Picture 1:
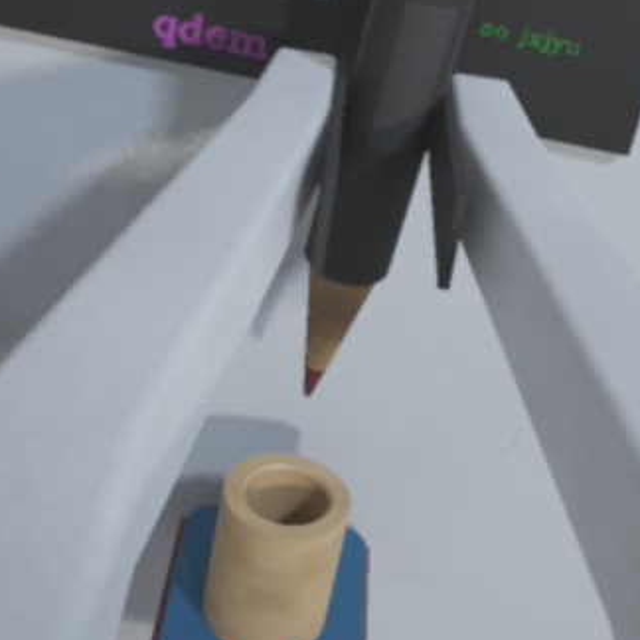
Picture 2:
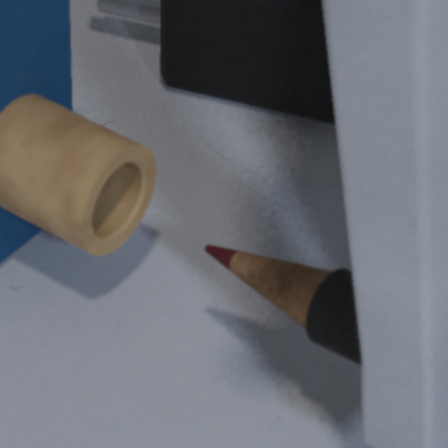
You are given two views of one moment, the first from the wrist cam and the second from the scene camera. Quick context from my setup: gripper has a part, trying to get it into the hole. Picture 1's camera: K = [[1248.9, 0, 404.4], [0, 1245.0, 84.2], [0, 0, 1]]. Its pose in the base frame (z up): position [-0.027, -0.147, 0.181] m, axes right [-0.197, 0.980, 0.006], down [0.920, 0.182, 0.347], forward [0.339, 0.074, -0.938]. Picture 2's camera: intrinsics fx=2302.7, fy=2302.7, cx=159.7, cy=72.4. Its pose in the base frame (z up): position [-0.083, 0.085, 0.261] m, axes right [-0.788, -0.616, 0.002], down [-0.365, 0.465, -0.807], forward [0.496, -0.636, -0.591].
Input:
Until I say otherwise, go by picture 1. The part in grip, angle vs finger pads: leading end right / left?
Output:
Left
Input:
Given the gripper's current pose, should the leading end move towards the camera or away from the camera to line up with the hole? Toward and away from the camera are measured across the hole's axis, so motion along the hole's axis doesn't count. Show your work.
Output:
Picture 1: leading end at (307, 394), hole at (287, 493)
Picture 2: leading end at (207, 247), hole at (119, 200)
Let g be the gap along the axis, d the offset away from picture 1's camera, and s the offset to the right in picture 1
s ≈ -0.1 mm
In picture 1 it looks 14.3 mm out along the axis: 0.78 g + 0.62 d = 14.3
In picture 2 it looks 0.4 mm across the axis (down is positive): 0.72 d + 0.69 s = 0.4
Solving: g = 17.8 mm, d = 0.7 mm
So: Towards
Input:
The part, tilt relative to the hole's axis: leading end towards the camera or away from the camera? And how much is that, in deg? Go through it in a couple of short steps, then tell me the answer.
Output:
Leading end at (307, 394)
50 mm back along its center line: (392, 104)
If it were straight, that would be at (370, 84)
The difference has a component of 12.8 px towards the camera
At about 2.63 px/mm, that's 12.8 / 2.63 = 4.9 mm
Its tail end leans asin(4.9 / 50) = 6° that way, so its leading end points away from the camera
So: Away, 6°
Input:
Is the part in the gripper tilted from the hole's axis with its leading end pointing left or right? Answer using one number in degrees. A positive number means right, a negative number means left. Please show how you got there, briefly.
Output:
Leading end at (307, 394)
50 mm back along its center line: (392, 104)
If it were straight, that would be at (370, 84)
The difference has a component of 24.9 px right
At about 7.52 px/mm, that's 24.9 / 7.52 = 3.3 mm
Its tail end leans asin(3.3 / 50) = 4° that way, so its leading end points left
So: -4
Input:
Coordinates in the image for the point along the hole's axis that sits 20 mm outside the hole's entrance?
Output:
(310, 384)
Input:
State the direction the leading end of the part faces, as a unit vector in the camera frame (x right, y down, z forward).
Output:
[-0.26, 0.87, 0.43]
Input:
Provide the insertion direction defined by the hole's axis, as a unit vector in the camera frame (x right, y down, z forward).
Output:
[-0.20, 0.92, 0.34]
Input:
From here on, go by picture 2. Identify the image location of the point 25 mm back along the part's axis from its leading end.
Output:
(331, 306)
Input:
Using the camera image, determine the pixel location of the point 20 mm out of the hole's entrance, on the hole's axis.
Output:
(218, 250)
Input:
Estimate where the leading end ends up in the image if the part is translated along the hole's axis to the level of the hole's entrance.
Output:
(120, 203)
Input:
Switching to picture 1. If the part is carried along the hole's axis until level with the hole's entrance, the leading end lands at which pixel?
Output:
(287, 490)
